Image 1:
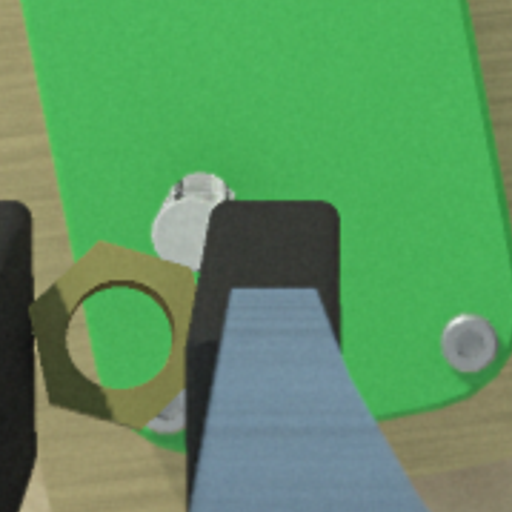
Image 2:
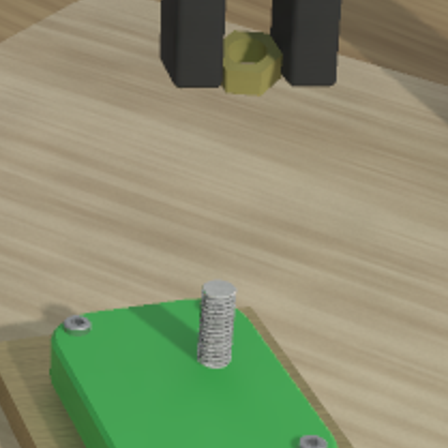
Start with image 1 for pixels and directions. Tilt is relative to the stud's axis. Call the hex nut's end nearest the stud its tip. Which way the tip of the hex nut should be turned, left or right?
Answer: It should be turned to the right.
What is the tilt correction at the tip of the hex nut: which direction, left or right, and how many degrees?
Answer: Right, 7°
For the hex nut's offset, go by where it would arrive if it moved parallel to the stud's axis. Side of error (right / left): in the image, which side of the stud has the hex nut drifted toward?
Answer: Left
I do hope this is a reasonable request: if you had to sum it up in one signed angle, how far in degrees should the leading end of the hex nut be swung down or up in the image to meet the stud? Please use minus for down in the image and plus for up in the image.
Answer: +16°
